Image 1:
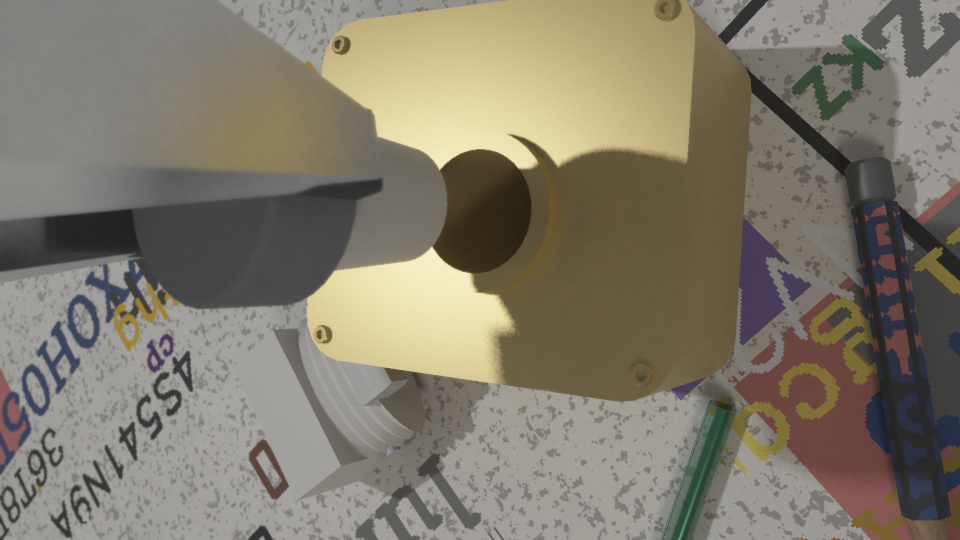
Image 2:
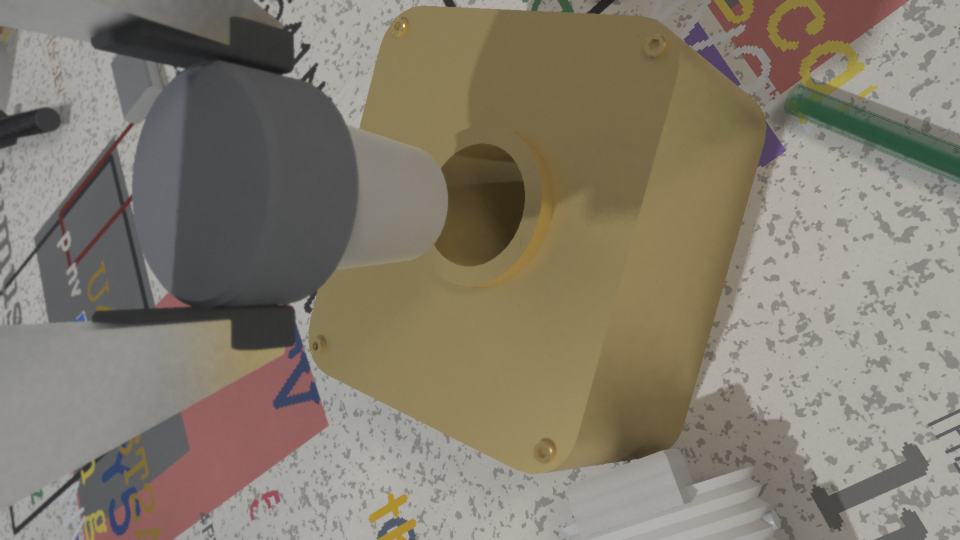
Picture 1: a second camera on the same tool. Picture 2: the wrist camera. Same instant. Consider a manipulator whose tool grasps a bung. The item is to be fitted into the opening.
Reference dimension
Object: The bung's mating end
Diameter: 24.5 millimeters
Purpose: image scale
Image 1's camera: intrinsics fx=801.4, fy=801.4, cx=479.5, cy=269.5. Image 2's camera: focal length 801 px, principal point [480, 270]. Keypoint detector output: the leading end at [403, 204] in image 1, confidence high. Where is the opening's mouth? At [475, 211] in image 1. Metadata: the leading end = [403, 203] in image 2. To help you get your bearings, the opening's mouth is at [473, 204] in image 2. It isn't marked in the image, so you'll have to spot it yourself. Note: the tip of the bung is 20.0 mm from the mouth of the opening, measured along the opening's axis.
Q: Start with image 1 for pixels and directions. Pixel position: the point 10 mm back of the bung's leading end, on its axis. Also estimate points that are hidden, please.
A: [363, 200]

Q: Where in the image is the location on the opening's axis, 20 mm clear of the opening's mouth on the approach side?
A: [418, 200]

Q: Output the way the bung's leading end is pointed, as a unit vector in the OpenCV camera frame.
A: [0.60, 0.00, 0.80]

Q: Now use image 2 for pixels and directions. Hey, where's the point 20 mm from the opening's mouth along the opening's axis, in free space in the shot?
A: [405, 184]

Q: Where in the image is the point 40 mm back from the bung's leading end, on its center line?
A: [210, 185]

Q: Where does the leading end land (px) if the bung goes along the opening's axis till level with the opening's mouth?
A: [471, 221]

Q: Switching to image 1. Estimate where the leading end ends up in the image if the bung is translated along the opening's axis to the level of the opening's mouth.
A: [461, 214]

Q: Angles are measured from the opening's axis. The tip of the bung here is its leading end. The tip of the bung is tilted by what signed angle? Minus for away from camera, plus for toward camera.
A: +6°

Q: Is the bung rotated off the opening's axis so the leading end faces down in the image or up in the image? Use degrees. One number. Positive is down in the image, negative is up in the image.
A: -3

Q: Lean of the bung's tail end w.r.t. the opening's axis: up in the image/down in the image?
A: down

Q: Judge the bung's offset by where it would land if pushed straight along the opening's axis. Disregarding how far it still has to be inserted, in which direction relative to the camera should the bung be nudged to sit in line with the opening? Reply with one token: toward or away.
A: toward

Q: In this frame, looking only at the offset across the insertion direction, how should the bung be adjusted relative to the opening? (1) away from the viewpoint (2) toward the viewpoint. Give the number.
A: 2
